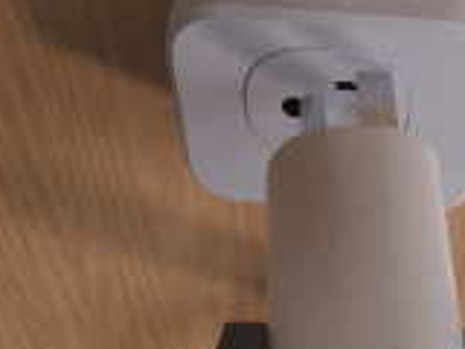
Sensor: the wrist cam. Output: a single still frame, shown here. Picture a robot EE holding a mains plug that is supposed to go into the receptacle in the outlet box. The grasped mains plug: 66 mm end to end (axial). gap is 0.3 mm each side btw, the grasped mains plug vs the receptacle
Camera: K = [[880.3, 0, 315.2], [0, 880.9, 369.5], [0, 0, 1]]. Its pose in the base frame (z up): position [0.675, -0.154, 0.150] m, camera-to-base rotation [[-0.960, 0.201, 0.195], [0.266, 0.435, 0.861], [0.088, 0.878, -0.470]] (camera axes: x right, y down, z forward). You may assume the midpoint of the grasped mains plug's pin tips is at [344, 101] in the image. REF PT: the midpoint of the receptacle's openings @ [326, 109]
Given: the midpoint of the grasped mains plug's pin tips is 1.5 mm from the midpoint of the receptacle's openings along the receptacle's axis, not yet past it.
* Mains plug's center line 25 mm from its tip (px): [352, 204]
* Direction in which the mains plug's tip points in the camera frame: [-0.04, -0.86, 0.50]
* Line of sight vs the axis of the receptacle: 45.4°
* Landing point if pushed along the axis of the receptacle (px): [344, 95]
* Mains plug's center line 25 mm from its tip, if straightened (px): [332, 207]

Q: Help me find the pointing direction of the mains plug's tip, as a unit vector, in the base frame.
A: [-0.04, 0.04, -1.00]

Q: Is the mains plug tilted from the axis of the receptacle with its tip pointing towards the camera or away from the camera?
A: Away

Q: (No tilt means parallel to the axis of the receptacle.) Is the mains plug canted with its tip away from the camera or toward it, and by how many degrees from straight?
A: Tip away from the camera, 2.3°

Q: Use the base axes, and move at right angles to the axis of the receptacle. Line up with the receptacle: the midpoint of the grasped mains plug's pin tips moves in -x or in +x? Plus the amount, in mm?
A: 4.4 mm +x

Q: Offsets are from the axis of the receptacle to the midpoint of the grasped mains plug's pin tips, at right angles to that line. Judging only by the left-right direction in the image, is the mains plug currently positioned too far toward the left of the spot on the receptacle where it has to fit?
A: No

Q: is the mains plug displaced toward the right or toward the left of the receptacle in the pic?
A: toward the right

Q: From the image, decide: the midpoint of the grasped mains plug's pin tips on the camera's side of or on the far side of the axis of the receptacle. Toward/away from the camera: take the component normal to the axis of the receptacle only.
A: Camera's side

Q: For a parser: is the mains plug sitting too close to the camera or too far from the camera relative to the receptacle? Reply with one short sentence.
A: It is too close to the camera.

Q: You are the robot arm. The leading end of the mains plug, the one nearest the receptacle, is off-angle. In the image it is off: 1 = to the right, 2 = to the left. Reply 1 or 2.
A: 2

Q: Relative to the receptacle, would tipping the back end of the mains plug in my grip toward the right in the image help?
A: No

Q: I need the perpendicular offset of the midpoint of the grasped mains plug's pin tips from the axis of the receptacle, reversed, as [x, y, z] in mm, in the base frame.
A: [4.4, 3.0, -0.6]

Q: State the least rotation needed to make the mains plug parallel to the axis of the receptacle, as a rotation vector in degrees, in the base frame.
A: [1, 8, 0]
